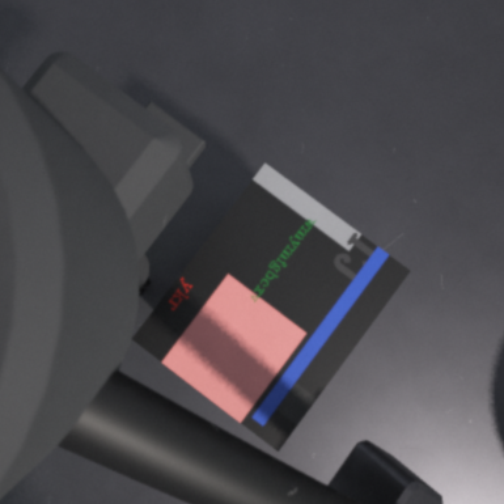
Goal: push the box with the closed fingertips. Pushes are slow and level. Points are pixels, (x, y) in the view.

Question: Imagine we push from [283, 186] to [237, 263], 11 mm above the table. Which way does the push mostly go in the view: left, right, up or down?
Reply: down

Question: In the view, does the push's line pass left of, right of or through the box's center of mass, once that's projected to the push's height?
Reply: Left of it

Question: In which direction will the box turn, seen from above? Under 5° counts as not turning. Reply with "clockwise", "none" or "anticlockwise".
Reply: anticlockwise
